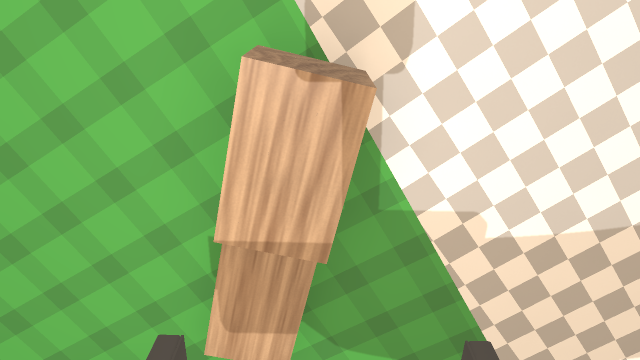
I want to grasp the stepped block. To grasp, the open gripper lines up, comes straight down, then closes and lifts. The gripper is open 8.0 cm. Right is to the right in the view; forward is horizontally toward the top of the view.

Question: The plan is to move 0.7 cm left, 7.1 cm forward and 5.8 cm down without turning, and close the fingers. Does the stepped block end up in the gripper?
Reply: Yes

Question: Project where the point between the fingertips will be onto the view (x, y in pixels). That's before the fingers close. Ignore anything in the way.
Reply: (303, 77)

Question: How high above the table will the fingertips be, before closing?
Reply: 1.6 cm

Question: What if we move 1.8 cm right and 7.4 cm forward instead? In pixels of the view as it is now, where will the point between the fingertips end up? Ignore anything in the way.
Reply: (407, 111)
